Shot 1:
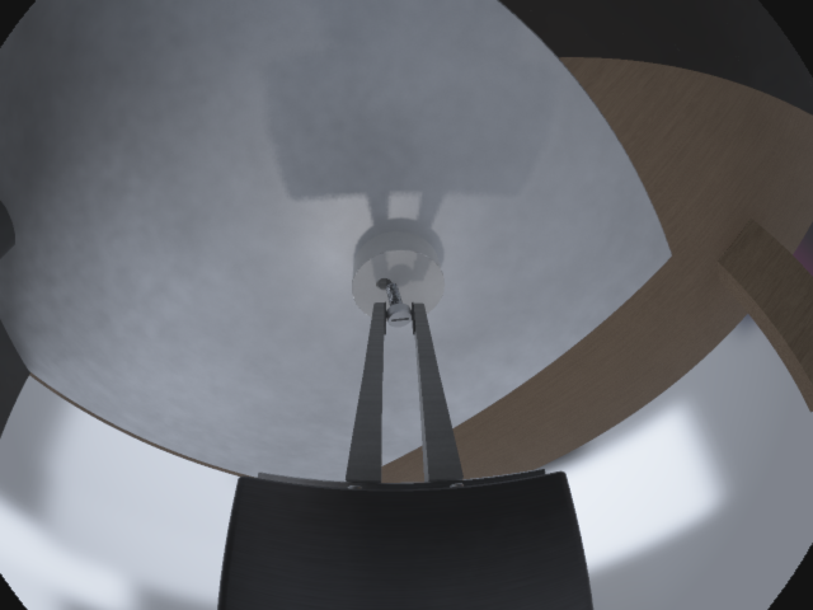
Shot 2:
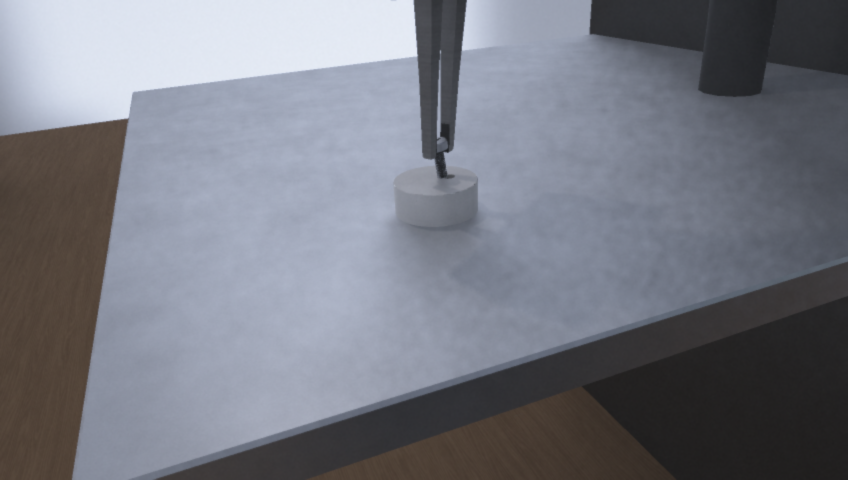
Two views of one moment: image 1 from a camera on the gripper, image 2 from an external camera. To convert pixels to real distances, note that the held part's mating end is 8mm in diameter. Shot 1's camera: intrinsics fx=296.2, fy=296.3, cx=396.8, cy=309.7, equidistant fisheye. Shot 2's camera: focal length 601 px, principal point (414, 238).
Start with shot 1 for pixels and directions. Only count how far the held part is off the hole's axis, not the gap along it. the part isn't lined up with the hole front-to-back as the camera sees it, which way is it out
back, away from the camera
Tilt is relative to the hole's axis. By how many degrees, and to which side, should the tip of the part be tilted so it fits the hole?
7° to the right
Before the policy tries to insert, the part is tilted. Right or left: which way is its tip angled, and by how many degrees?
Left, 7 degrees
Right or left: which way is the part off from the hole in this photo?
It's off to the right.
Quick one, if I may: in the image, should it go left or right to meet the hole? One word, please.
left
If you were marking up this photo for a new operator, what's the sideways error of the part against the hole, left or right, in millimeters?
Right, 5 mm
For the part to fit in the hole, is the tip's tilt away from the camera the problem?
No
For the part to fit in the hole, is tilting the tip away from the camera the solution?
Yes
